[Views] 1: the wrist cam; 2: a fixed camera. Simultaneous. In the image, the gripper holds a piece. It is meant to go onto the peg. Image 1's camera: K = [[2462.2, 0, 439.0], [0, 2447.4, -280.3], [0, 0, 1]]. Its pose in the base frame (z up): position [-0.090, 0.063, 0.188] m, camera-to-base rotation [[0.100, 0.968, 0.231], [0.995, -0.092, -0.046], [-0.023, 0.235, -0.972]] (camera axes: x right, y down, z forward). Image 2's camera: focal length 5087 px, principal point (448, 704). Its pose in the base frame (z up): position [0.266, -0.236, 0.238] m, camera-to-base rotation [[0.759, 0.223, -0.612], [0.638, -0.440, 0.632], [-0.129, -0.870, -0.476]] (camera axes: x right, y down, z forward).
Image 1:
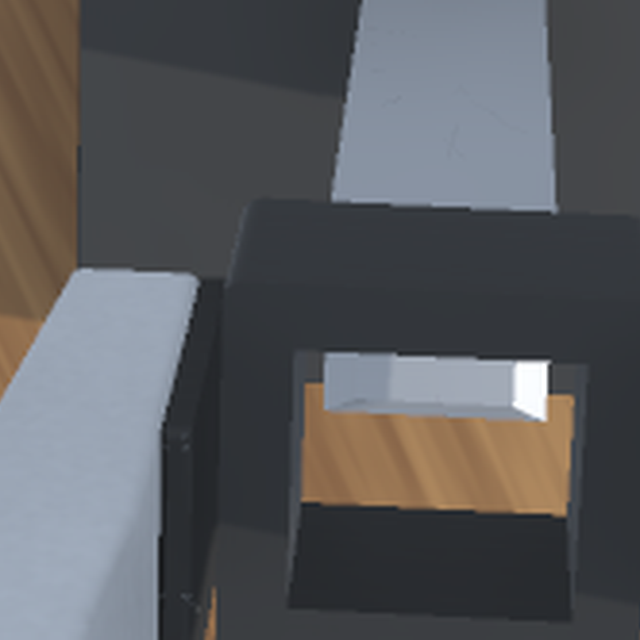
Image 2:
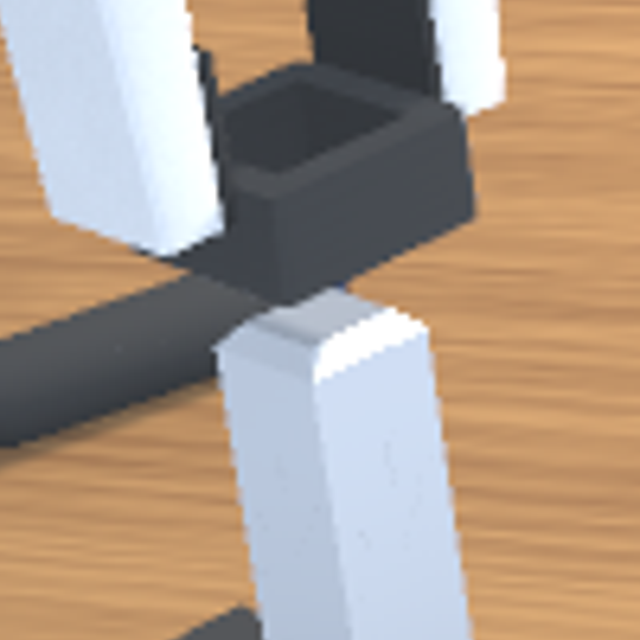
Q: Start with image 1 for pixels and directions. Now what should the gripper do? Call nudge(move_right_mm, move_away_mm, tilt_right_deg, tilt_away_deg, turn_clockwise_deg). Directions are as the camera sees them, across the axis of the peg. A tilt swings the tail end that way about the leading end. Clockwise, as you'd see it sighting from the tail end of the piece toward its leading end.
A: nudge(-0.3, 0.4, 0, 0, 0)
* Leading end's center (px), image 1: (439, 389)
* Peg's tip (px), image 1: (437, 331)
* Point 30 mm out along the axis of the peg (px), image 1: (422, 637)
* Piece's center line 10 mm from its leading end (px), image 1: (435, 486)
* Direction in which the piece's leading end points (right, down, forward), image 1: [0.02, -0.24, 0.97]
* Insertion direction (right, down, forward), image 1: [0.02, -0.23, 0.97]
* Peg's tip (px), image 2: (317, 316)
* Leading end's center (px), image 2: (304, 235)
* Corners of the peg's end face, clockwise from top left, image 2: (243, 323), (323, 285), (391, 309), (311, 348)
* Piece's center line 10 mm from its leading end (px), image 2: (287, 128)
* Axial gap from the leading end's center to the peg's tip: 7.6 mm
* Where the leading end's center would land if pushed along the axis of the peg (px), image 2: (316, 314)
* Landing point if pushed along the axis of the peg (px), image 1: (442, 324)
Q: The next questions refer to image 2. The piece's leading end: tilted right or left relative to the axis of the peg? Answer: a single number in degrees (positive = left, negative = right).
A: 0
